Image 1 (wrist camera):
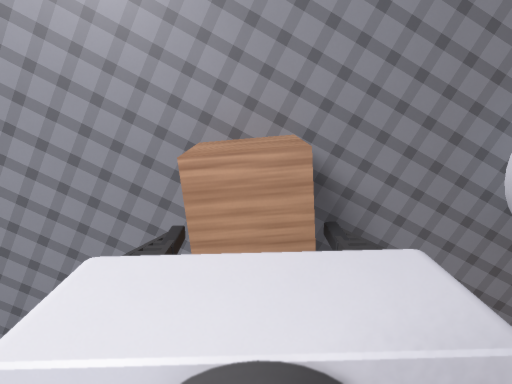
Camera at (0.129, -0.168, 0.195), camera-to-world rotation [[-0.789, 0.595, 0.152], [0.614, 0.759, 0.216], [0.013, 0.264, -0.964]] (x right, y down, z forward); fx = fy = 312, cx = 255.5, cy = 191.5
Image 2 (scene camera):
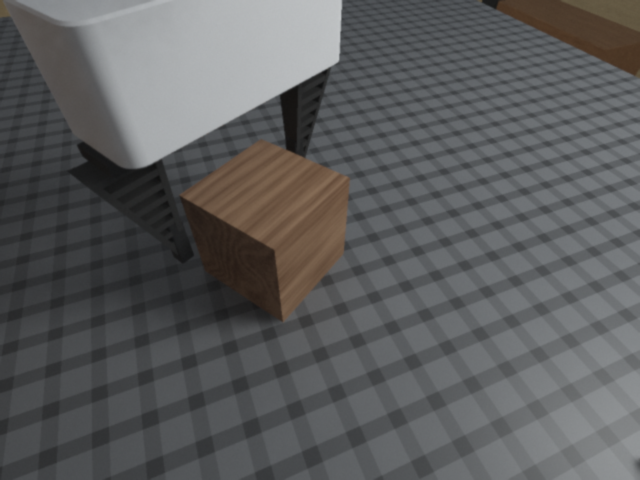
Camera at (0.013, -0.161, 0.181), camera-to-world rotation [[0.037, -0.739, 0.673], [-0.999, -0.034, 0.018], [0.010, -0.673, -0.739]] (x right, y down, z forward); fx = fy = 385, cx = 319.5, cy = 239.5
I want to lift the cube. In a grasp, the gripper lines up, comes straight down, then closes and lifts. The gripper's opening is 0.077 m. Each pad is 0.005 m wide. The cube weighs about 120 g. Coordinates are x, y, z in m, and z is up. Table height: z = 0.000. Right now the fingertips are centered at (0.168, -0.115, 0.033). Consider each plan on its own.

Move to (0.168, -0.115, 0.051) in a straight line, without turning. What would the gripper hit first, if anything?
Nothing

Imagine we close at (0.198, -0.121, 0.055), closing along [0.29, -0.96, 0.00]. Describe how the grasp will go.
It slips out as the fingers close.

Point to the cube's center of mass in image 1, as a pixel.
(250, 197)

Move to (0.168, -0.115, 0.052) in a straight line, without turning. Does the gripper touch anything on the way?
No

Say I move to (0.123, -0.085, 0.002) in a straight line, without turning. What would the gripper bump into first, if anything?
The cube

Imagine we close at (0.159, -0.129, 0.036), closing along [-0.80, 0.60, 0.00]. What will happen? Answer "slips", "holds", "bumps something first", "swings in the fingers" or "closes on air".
holds
